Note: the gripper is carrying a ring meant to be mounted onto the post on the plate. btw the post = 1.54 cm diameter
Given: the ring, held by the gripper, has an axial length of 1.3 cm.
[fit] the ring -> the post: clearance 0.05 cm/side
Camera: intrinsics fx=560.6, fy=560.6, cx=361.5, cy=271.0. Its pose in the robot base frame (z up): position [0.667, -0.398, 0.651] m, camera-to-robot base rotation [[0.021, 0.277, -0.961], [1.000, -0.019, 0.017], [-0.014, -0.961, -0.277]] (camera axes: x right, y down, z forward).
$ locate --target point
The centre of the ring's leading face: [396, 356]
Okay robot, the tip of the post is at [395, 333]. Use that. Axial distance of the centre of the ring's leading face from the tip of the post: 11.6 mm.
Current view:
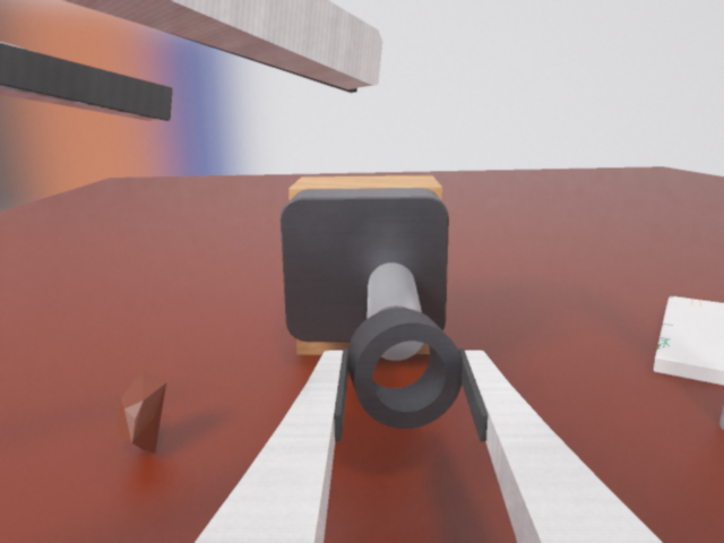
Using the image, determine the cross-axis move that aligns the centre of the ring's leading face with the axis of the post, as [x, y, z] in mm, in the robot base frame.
[0.0, 0.2, 1.2]
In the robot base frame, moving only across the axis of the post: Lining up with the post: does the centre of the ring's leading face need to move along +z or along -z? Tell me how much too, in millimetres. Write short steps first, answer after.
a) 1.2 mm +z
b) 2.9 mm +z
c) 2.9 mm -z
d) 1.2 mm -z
Move right ≈ 0.3 mm, along [0.04, 1.00, 0.08]
Move farther from the camera ≈ -1.2 mm, along [0.00, 0.08, -1.00]
z: 0.3 × 0.08 + -1.2 × -1.0 = 1.2 mm
Answer: a
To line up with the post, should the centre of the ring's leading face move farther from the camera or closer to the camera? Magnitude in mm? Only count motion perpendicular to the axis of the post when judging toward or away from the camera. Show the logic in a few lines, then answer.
Leading end at [396, 356], post at [395, 333]
Gap along the axis ≈ 11.6 mm
Pushed straight on, it lands at [395, 337]
Its miss has a component of 4.2 px farther from the camera
Scale that way ≈ 3.56 px/mm
Offset = 4.2 / 3.56 = 1.2 mm
Answer: closer, 1.2 mm
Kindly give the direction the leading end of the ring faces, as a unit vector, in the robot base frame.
[-0.99, -0.13, -0.09]
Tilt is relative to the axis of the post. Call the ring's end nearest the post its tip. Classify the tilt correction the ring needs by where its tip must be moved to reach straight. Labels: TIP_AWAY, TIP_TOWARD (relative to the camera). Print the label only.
TIP_TOWARD
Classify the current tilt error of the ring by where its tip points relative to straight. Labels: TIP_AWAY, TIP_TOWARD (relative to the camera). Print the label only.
TIP_AWAY
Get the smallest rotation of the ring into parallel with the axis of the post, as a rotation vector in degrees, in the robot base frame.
[0, 5, -10]
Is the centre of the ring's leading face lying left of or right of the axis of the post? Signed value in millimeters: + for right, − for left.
-0.3
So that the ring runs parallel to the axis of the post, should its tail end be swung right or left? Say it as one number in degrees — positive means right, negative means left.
-10
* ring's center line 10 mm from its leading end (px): [406, 371]
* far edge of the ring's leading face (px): [401, 403]
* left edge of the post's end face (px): [366, 335]
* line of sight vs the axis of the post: 22°
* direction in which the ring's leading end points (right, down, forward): [-0.15, -0.19, 0.97]
